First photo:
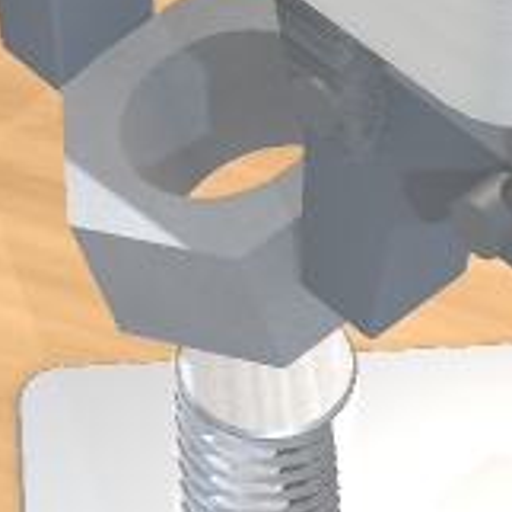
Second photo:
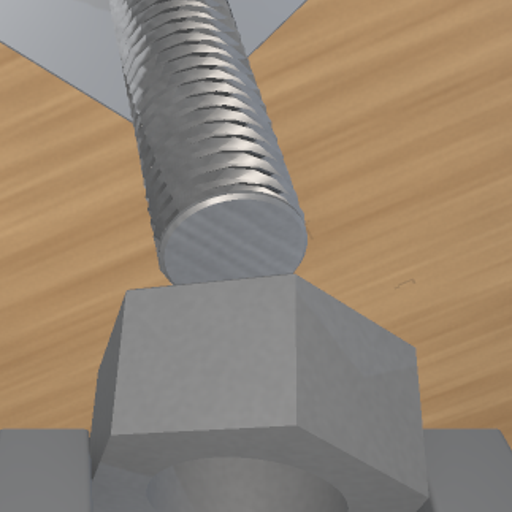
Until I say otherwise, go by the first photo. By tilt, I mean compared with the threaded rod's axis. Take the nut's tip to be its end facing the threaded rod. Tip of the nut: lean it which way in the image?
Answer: Left
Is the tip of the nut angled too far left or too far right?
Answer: Too far right
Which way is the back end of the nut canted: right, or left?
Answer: It's canted left.
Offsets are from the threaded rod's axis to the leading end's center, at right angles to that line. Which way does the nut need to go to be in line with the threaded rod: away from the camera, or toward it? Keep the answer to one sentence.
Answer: It needs to go toward the camera.
